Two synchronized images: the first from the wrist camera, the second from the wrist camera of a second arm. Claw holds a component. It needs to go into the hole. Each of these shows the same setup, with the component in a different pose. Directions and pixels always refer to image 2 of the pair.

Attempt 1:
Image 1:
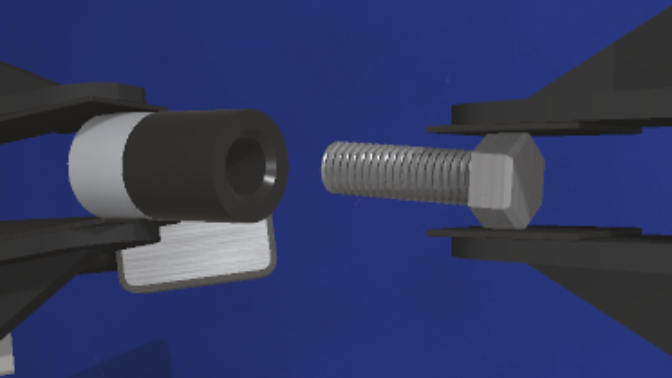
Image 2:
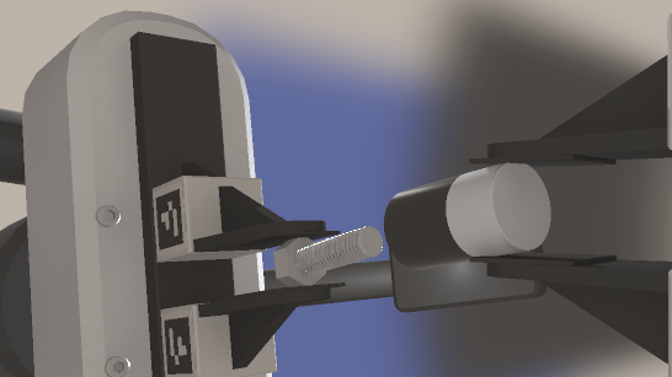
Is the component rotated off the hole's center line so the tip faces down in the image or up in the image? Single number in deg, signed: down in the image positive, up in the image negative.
-3

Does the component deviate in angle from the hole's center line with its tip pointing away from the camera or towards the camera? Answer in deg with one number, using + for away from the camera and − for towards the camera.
4

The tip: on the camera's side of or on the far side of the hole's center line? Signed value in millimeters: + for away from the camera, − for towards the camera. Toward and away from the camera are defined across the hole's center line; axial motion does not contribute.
1

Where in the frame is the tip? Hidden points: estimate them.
[371, 241]

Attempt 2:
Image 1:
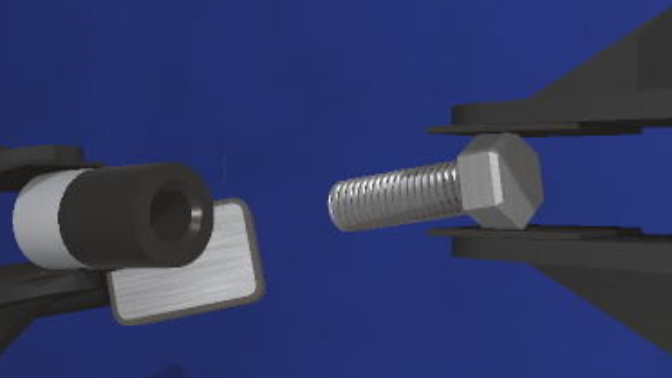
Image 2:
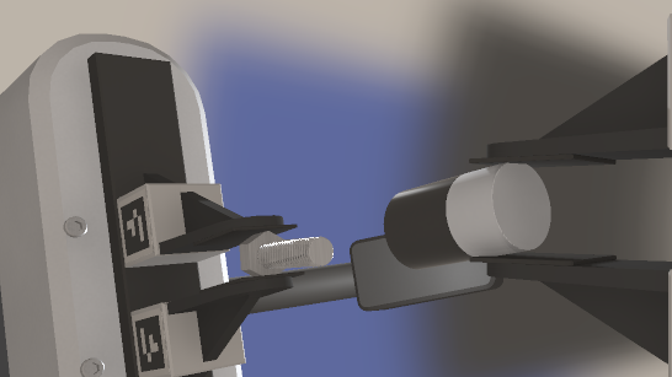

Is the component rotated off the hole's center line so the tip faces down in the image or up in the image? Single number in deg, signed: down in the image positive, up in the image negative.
5

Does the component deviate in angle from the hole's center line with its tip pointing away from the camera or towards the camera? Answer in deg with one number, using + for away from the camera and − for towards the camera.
-2

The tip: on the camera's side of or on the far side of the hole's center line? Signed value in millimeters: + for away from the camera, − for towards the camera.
2

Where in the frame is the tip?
[321, 251]

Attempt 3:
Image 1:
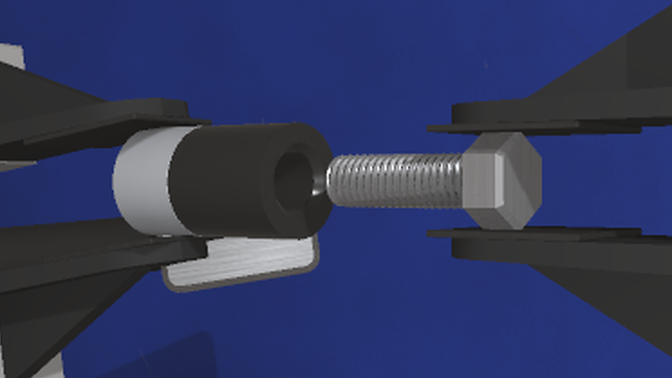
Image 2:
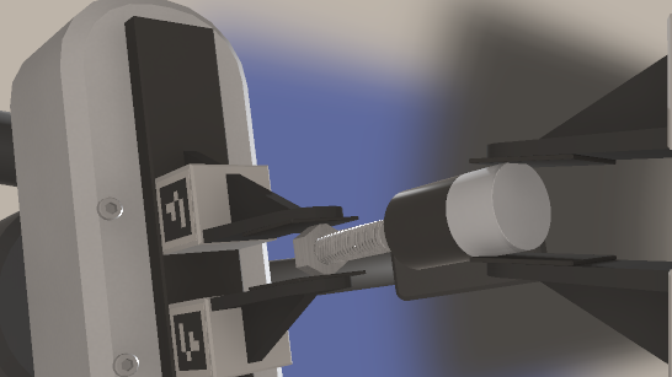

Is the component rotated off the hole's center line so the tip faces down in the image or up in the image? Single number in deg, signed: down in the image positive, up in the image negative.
0

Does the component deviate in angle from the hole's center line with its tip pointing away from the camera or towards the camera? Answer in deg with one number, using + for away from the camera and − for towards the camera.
0

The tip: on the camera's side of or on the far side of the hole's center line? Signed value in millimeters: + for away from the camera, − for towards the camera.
0

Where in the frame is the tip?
[391, 234]
